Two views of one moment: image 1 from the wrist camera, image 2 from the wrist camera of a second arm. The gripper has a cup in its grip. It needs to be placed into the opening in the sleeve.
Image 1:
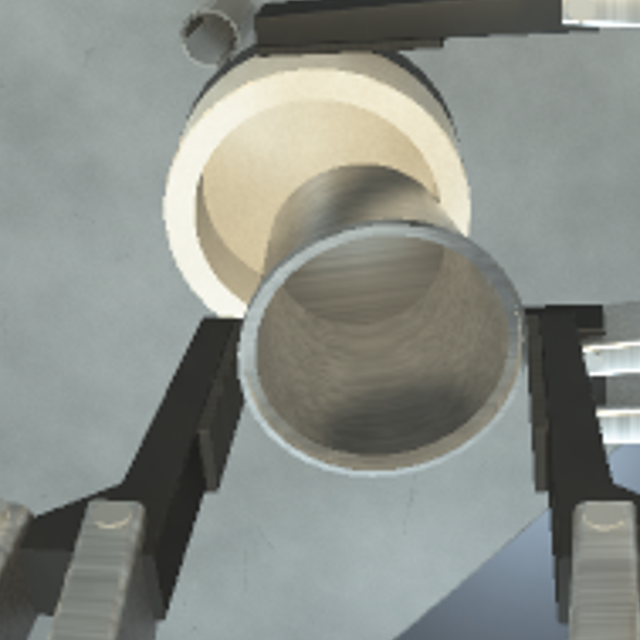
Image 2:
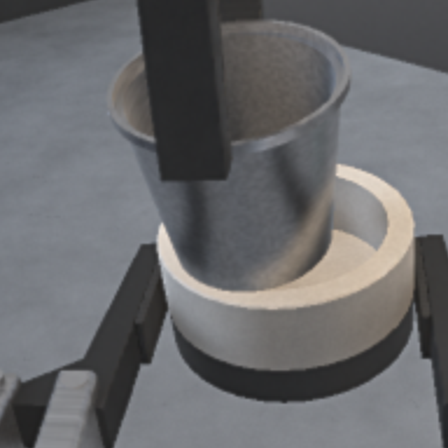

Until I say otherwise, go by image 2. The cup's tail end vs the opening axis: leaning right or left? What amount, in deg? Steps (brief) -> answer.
Leading end at (253,237)
30 mm back along its center line: (231,104)
If it were straight, that would be at (237,96)
The difference has a component of 6.6 px left
At about 5.71 px/mm, that's 6.6 / 5.71 = 1.2 mm
Its tail end leans asin(1.2 / 30) = 2° that way, so its leading end points right
Answer: 2° left
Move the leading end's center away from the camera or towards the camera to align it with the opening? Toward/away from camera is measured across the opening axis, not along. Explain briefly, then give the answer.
Image 2: leading end at (253,237), opening at (284,224)
Image 1: leading end at (359,247), opening at (317,216)
Let g be the gap along the axis, d the offset away from image 2's camera, and s the offset to the right in image 2
s ≈ -6.2 mm
In image 2 it looks -1.8 mm out along the axis: 0.83 g + 0.56 d + 0.01 s = -1.8
In image 1 it looks 7.3 mm across the axis (right is positive): -0.96 d - 0.27 s = 7.3
Solving: g = 1.9 mm, d = -5.9 mm
Answer: away
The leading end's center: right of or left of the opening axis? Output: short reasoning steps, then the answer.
Leading end at (253,237), opening at (284,224)
Gap along the axis ≈ 1.8 mm
Pushed straight in, it lands at (254,245)
Its miss has a component of 31.7 px left
Scale that way ≈ 5.1 px/mm
Offset = 31.7 / 5.1 = 6.2 mm
Answer: left
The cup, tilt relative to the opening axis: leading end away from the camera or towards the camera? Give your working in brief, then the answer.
If it were straight, the cup would be seen about 55° from end-on
It's seen about 50° from end-on
Its tail end leans 55 - 50 = 5° towards the camera, so its leading end points away from the camera
Answer: away
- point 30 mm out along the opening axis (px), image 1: (312,300)
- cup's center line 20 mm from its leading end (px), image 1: (372,305)
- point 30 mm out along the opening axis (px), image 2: (271,88)
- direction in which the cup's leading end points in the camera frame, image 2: [0.08, 0.84, 0.53]
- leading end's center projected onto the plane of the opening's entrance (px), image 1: (359,243)
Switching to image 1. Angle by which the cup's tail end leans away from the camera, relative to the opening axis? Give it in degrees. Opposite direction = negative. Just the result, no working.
1
